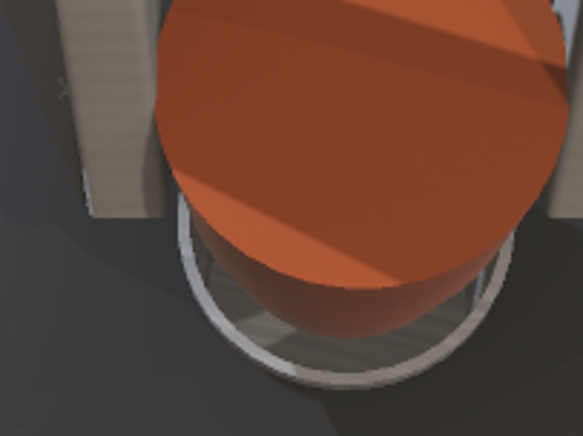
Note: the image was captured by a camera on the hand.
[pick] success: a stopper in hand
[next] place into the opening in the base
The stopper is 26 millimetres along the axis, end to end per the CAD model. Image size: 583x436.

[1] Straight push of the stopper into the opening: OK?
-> Yes. It's lined up and straight, so push it straight in.
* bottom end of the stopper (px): (346, 212)
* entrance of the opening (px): (346, 219)
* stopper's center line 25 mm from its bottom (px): (360, 93)
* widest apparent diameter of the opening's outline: 314 px
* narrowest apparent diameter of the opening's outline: 302 px
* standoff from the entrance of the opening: 0.001 m
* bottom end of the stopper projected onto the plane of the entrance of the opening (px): (346, 217)
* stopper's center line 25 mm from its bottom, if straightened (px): (360, 93)
